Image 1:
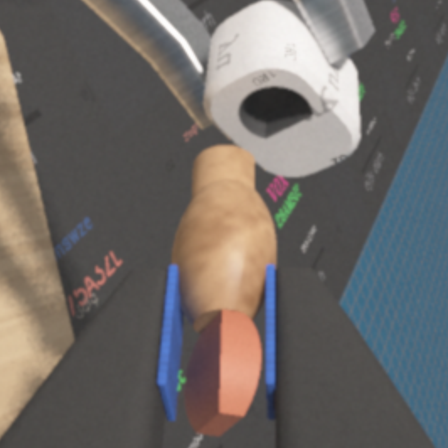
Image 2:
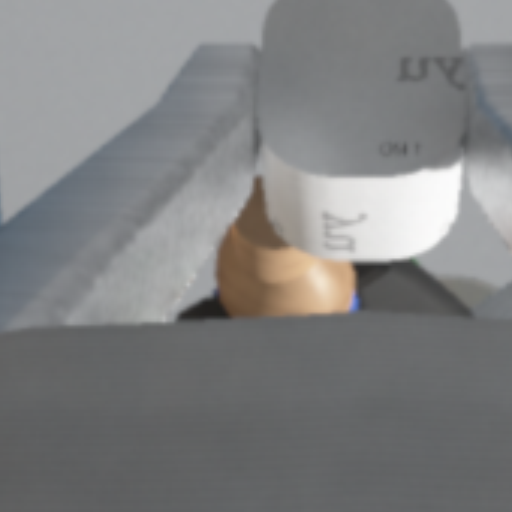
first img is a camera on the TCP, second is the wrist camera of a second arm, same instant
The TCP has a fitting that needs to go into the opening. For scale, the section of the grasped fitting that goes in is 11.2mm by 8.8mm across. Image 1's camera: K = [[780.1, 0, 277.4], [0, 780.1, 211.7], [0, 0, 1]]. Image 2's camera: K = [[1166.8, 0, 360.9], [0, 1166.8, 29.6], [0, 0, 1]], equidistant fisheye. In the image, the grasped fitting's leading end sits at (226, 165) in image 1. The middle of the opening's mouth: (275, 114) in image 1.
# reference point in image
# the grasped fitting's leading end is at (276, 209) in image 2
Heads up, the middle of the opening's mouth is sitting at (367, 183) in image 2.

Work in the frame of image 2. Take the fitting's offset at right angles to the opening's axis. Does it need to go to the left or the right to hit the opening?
right

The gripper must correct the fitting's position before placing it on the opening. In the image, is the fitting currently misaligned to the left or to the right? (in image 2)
To the left

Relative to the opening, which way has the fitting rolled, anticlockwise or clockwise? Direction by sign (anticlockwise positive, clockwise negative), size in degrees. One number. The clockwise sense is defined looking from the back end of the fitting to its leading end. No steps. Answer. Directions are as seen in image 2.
29

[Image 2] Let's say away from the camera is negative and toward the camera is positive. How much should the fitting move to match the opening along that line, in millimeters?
+1 mm

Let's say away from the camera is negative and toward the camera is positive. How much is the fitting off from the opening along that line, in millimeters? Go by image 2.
-1 mm

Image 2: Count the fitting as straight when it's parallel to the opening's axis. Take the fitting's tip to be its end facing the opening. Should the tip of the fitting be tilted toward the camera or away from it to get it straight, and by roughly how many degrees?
Away from the camera, 5°

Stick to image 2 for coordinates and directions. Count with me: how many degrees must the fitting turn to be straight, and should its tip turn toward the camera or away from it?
5 degrees, away from the camera.
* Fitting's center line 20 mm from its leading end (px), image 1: (223, 265)
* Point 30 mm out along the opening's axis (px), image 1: (268, 257)
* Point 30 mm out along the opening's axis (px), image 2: (366, 317)
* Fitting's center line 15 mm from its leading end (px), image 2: (283, 268)
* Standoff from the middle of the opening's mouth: 6 mm
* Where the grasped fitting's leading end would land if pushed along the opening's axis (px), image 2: (273, 179)
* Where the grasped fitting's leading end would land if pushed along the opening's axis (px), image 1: (228, 140)

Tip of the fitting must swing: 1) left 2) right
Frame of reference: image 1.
2

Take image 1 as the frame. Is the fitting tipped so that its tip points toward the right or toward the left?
Its tip points toward the left.
